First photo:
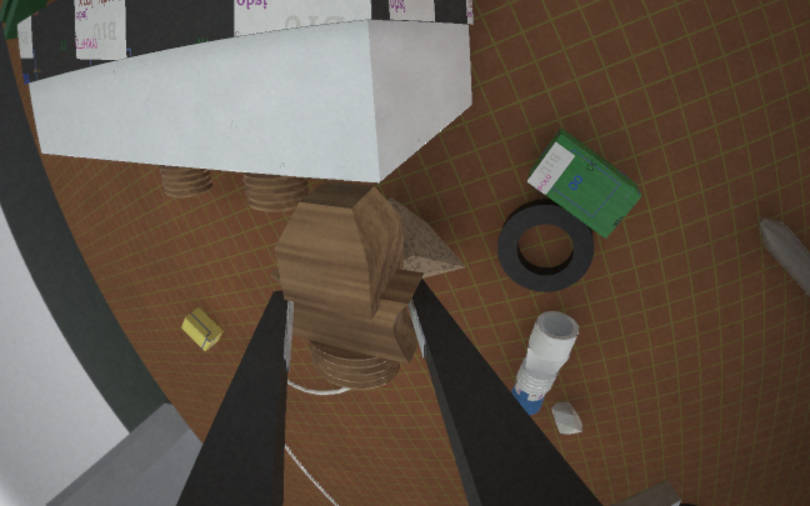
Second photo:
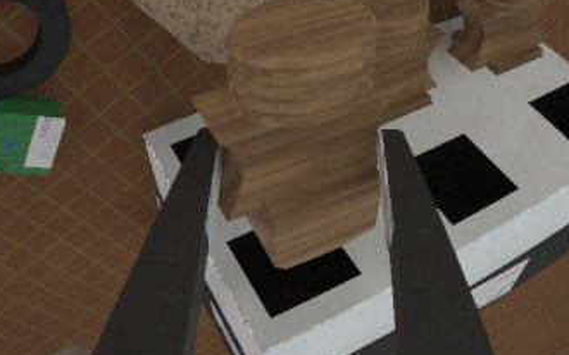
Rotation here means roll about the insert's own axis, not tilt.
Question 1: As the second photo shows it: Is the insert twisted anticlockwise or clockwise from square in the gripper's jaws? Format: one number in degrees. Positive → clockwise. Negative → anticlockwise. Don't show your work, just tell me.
-28
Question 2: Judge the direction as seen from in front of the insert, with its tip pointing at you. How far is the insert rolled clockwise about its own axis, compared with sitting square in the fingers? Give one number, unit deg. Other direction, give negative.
28
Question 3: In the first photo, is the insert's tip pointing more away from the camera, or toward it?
Toward
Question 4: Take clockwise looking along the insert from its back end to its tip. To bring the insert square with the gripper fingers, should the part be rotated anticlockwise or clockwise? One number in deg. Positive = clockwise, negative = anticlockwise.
28
